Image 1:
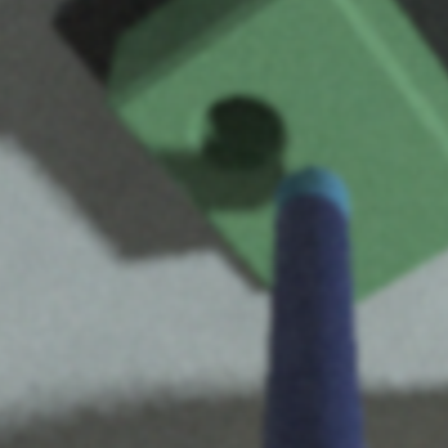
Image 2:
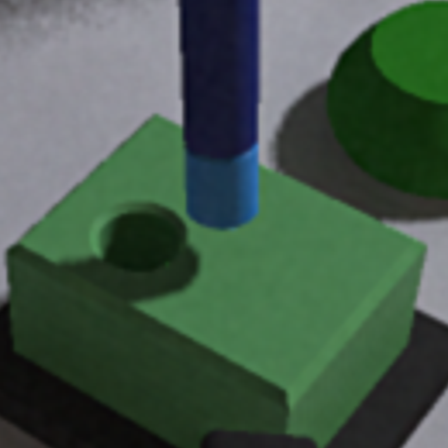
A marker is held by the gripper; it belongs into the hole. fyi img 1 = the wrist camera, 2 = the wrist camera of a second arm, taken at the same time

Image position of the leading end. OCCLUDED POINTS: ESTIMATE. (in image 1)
(311, 199)
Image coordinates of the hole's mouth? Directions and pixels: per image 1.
(238, 137)
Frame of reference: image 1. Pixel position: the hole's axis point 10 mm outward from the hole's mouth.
(236, 166)
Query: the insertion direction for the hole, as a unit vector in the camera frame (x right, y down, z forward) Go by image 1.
[0.00, -0.62, 0.78]
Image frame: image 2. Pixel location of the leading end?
(222, 212)
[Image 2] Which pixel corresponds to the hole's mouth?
(138, 235)
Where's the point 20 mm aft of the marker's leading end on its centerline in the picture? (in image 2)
(220, 107)
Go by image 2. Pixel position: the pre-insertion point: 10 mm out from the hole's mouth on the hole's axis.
(138, 193)
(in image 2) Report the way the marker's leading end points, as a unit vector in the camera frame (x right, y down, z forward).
[0.06, 0.78, 0.63]
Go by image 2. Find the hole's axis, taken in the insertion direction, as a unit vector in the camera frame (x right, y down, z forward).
[0.02, 0.66, 0.75]
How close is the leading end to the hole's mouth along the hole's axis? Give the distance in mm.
8 mm
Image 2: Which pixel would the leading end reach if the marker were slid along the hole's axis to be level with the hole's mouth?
(220, 247)
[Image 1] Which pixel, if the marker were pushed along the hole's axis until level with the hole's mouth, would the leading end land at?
(311, 174)
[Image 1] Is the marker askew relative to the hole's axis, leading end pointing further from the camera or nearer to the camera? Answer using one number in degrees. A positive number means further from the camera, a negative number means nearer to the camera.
10
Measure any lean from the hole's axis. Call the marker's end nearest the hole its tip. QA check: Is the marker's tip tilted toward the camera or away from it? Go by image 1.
The tip is tilted 10° away from the camera.
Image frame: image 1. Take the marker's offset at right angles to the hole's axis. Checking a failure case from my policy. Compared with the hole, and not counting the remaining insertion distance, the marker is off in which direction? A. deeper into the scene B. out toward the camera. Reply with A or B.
A
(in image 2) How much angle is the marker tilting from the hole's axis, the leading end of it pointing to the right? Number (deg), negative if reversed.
3
